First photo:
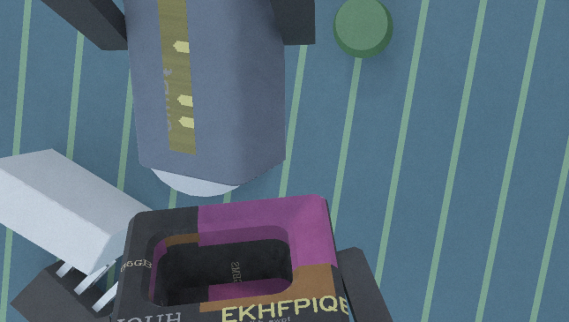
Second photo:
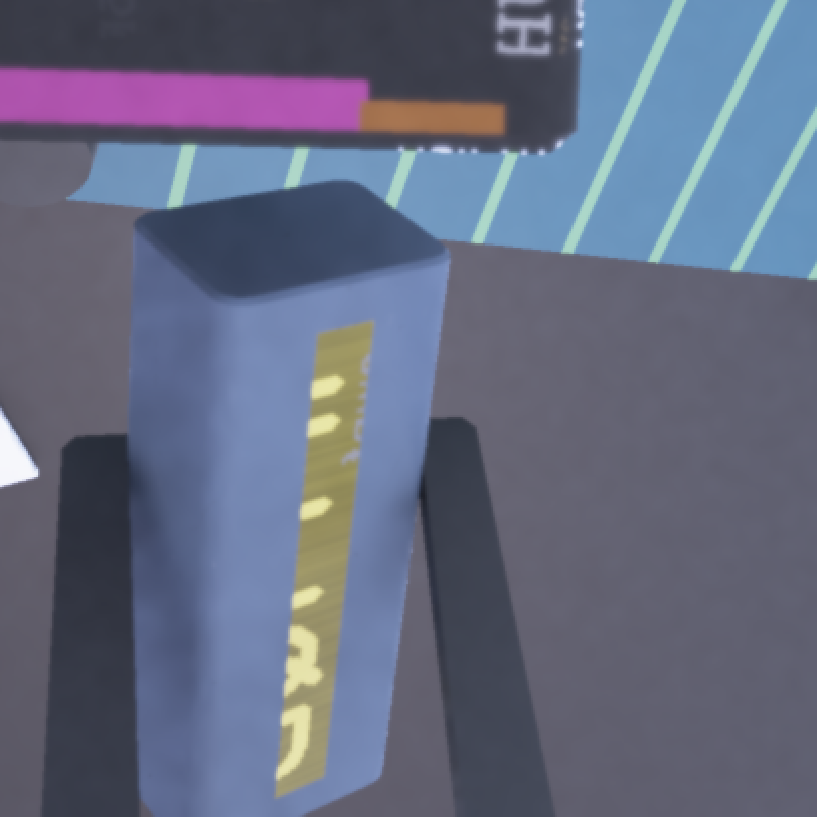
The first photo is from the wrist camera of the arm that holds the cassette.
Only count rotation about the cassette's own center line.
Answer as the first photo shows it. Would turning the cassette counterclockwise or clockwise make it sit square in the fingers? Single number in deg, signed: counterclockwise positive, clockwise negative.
26

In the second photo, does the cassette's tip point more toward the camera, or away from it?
Toward

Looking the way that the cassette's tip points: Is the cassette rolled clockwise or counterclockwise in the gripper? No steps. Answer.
Clockwise
